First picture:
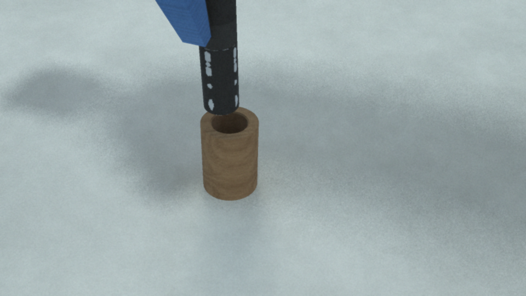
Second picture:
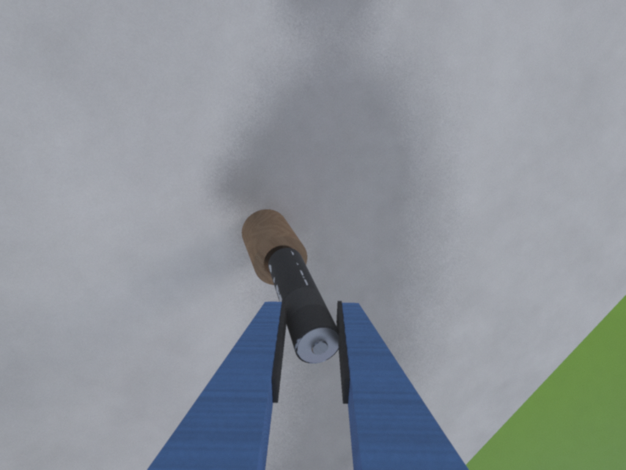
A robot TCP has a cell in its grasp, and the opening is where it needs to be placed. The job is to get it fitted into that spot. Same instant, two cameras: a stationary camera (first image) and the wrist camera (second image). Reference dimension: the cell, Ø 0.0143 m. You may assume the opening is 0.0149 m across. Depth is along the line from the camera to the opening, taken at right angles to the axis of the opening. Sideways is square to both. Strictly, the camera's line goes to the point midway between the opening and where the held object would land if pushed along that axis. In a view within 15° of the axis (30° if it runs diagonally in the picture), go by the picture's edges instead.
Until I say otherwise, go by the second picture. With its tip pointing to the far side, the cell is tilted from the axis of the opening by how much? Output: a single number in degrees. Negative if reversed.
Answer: 2
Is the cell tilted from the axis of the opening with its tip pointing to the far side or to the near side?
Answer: Far side
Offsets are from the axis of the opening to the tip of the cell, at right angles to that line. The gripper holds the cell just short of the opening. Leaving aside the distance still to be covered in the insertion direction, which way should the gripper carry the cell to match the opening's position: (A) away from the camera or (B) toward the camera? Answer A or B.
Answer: A
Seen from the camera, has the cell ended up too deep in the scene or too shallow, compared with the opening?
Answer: Too shallow
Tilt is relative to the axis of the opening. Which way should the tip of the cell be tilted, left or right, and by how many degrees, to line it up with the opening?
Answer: Left, 3 degrees
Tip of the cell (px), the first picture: (221,105)
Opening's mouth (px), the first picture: (229,122)
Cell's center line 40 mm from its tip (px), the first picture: (216,14)
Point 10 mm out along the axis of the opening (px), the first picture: (229,101)
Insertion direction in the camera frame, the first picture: [-0.02, 0.79, 0.61]
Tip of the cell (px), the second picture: (285,262)
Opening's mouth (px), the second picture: (281,261)
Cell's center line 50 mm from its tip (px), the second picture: (319,345)
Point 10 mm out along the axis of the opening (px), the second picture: (287,273)
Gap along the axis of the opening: 7.4 mm
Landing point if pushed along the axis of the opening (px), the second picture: (280,254)
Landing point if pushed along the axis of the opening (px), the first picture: (221,120)
